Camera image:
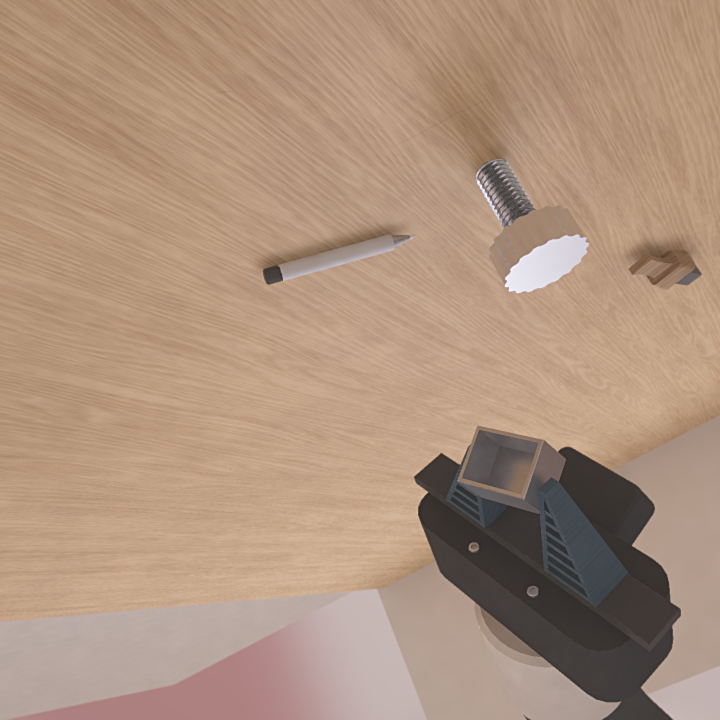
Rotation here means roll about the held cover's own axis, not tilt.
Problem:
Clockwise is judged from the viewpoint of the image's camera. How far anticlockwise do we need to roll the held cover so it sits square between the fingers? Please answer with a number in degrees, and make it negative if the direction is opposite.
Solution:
-16

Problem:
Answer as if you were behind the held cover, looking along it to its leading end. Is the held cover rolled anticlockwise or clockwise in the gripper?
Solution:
Clockwise

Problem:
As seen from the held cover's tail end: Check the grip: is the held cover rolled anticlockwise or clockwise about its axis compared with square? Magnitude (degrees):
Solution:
Clockwise, 16 deg
